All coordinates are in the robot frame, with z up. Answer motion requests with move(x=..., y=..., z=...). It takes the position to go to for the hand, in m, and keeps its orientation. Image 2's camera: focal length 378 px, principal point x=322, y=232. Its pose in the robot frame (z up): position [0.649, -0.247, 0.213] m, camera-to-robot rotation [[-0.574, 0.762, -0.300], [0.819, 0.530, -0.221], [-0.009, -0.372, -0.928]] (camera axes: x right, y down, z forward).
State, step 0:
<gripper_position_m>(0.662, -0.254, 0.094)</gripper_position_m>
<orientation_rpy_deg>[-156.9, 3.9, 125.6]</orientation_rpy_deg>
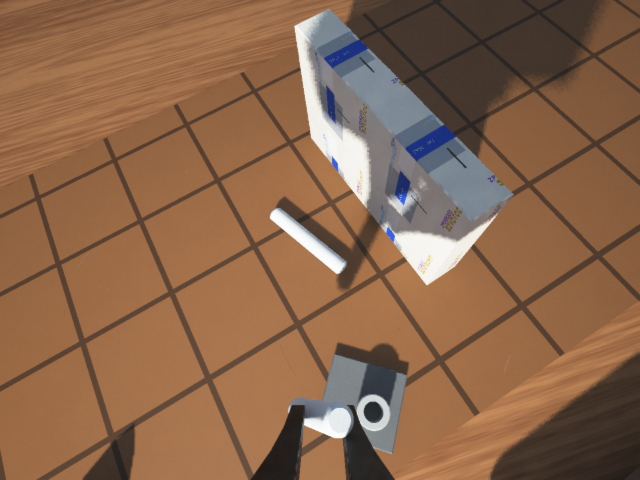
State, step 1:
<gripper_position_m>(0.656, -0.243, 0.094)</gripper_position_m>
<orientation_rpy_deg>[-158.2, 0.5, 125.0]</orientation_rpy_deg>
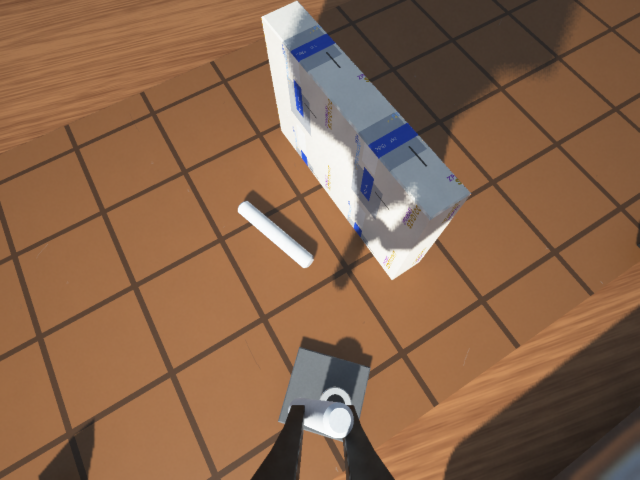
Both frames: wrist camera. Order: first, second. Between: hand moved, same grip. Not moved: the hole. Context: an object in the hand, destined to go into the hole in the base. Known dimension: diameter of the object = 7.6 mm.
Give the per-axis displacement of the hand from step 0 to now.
(-0.006, 0.011, 0.000)
